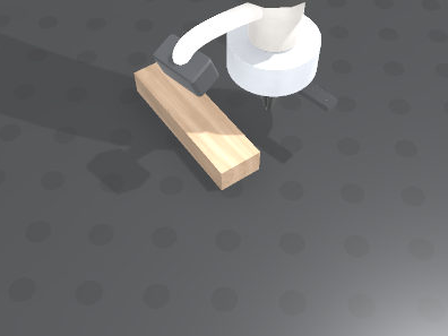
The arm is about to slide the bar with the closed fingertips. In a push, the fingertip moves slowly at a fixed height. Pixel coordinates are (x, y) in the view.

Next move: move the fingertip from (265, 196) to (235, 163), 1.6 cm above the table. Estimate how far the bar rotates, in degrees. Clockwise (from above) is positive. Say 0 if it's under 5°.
0
